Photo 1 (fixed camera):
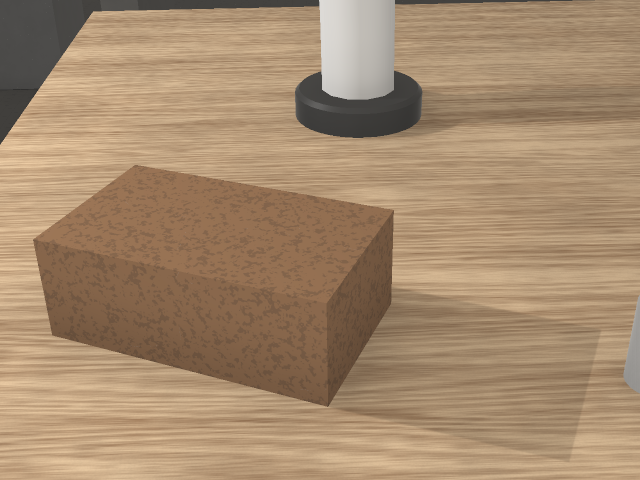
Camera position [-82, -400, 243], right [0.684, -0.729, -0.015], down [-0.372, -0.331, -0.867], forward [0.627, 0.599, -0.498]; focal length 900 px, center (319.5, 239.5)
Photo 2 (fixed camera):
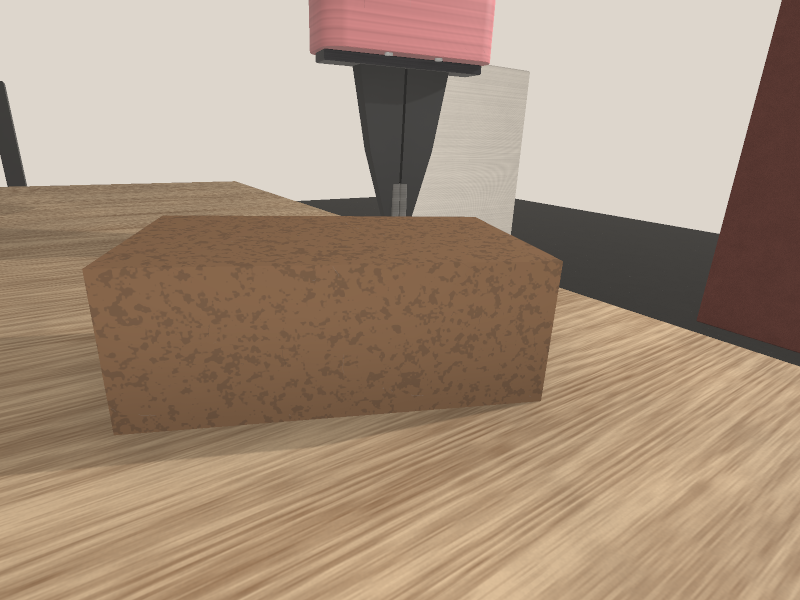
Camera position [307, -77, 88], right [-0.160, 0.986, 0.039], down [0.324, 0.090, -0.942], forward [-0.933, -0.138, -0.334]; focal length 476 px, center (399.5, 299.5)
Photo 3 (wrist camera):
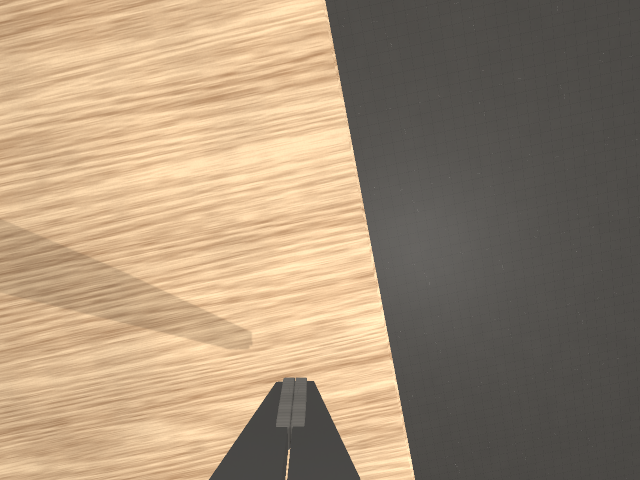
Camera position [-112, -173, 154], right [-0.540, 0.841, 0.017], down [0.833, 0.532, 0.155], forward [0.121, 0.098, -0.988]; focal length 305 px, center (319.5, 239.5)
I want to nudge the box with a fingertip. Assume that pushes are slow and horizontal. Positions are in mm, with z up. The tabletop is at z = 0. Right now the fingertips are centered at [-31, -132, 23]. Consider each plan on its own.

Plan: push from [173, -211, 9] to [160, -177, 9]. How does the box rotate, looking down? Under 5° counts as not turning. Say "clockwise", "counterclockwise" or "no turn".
no turn

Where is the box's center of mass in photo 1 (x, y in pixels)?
[221, 273]

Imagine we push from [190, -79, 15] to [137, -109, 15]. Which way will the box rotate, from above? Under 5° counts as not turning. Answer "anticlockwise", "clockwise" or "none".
anticlockwise

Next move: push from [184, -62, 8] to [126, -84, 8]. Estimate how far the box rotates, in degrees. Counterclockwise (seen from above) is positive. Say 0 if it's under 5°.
27

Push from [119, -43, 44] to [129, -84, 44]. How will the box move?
It slides along with almost no turn.

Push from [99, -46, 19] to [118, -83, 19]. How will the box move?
It slides along with almost no turn.

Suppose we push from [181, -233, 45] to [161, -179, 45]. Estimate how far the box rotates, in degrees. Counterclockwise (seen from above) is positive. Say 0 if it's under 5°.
0

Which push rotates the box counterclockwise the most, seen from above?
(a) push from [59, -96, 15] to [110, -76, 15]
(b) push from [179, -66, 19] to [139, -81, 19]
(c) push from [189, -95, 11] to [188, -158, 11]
(b)
